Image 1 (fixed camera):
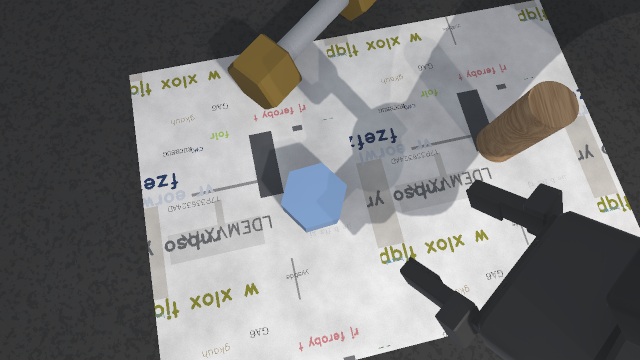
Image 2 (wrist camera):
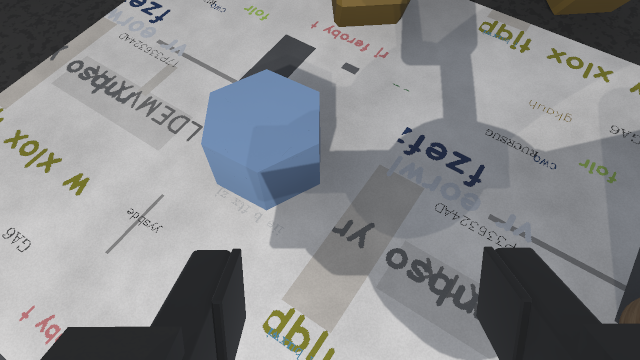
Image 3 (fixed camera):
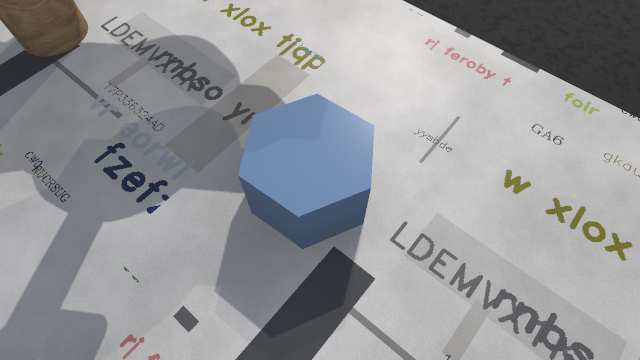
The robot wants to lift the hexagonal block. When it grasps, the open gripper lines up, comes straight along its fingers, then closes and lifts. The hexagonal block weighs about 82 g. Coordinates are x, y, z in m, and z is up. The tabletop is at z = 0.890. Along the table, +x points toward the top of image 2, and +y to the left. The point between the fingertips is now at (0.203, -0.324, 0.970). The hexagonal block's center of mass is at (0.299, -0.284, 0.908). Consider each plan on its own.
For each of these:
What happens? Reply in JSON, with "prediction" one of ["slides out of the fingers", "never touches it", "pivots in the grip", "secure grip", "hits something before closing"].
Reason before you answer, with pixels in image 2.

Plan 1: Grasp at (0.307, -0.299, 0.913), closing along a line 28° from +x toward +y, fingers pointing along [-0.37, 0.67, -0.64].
Open fingertips: (268, 79) and (328, 170)
Their height above the table: 0.023 m
Way in: clear.
The fingers overlap it by 0.019 m from their tips.
Width at the pads: 0.053 m
Once gripped, the pads press on it head-on.
Weight: about 82 g
Center of mass: (266, 139)
The pads can hold that.
Answer: {"prediction": "secure grip"}

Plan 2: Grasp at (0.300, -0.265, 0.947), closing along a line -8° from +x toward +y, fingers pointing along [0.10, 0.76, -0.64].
Open fingertips: (193, 147) and (232, 33)
Their height above the table: 0.057 m
Way in: clear.
Between the pads: nothing. They close 0.016 m to the side of it.
Answer: {"prediction": "never touches it"}

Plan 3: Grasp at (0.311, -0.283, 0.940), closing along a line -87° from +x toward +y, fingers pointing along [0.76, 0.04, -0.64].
Open fingertips: (185, 81) and (330, 74)
Their height above the table: 0.050 m
Way in: clear.
Between the pads: nothing. They close 0.007 m to the side of it.
Answer: {"prediction": "never touches it"}

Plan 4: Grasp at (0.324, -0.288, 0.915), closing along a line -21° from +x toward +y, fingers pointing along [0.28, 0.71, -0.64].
Open fingertips: (246, 142) and (300, 51)
Their height above the table: 0.025 m
Way in: a finger hits the hexagonal block at (301, 148).
Answer: {"prediction": "hits something before closing"}

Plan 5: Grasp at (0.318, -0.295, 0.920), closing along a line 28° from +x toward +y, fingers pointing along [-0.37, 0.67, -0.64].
Open fingertips: (261, 55) and (319, 142)
Their height above the table: 0.030 m
Way in: a finger hits the hexagonal block at (318, 136).
Answer: {"prediction": "hits something before closing"}

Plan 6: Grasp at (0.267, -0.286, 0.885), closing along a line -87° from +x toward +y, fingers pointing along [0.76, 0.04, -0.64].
Open fingertips: (206, 220) and (336, 212)
Their height above the table: -0.005 m
Way in: a finger hits the table at (199, 257).
Answer: {"prediction": "hits something before closing"}
